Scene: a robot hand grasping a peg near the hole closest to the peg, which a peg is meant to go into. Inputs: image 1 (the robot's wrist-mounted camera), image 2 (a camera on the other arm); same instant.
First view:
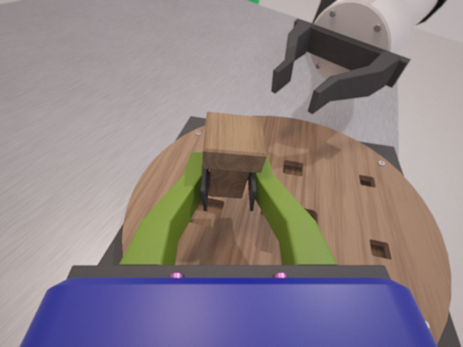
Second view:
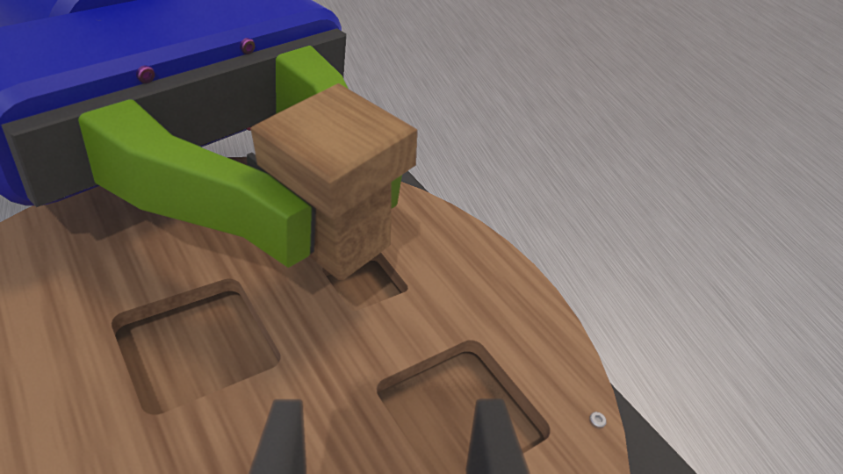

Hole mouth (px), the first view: [205, 210]
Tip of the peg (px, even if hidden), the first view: [225, 184]
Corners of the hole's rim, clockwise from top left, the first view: [195, 194], [225, 201], [216, 228], [184, 221]
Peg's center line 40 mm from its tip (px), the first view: [234, 133]
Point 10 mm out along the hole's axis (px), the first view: [204, 202]
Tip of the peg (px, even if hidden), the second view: [343, 244]
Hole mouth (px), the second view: [365, 278]
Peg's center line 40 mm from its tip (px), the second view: [334, 131]
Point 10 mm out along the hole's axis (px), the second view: [367, 256]
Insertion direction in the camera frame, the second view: [-0.15, 0.74, 0.66]
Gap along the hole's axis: 25.6 mm
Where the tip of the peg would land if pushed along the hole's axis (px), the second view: [338, 303]
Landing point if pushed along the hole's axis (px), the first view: [225, 207]
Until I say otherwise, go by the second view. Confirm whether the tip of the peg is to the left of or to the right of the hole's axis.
Left
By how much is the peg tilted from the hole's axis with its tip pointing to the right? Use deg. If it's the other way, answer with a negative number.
6.1
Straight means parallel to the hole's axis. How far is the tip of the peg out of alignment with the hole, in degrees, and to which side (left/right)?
6.1 degrees, right
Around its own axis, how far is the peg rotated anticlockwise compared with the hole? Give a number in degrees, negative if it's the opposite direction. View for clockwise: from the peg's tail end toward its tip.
14.2
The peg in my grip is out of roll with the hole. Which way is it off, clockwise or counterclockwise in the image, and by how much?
Counterclockwise, by 14.2°.
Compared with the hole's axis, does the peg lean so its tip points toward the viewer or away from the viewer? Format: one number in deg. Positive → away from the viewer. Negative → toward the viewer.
3.6
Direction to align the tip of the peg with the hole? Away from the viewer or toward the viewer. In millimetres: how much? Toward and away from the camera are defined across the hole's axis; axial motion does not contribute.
Away, 12.0 mm
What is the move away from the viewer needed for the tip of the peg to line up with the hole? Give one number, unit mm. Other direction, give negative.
12.0
